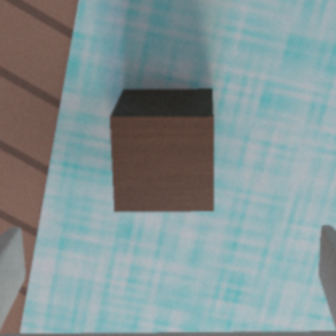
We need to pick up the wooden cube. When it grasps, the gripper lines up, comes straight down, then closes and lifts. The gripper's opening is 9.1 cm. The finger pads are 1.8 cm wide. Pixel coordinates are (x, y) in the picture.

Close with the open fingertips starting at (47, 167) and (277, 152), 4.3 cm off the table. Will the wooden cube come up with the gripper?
No.
